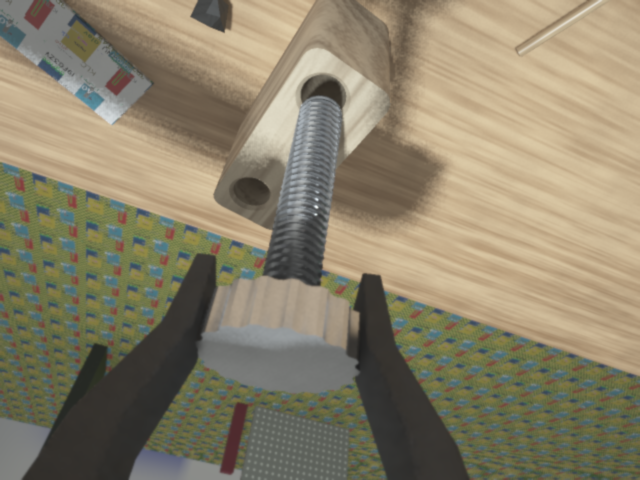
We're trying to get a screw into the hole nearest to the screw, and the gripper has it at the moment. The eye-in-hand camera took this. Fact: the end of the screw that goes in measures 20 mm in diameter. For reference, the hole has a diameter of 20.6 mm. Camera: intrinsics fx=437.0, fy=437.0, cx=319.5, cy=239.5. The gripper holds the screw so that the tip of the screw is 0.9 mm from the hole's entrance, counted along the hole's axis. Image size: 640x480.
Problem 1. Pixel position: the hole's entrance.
[322, 98]

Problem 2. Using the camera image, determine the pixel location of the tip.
[321, 113]

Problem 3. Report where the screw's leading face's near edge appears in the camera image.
[324, 96]

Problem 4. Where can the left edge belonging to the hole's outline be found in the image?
[299, 94]

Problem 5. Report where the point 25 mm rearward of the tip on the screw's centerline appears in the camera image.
[314, 150]

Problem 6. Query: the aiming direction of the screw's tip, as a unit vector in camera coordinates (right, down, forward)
[0.11, -0.78, 0.61]

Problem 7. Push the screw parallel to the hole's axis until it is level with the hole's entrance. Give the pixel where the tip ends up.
[321, 112]

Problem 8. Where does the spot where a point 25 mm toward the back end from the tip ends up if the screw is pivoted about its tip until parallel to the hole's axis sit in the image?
[315, 146]

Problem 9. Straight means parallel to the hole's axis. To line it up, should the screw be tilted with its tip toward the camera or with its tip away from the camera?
Tilt it 4.8° with its tip away from the camera.

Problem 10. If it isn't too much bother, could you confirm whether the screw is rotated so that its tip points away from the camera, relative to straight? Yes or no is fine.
No

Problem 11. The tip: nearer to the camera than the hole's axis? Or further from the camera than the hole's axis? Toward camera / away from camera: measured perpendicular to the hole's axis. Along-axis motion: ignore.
further

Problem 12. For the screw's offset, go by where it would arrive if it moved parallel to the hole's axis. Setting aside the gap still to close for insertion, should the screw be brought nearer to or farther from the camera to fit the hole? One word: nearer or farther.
nearer
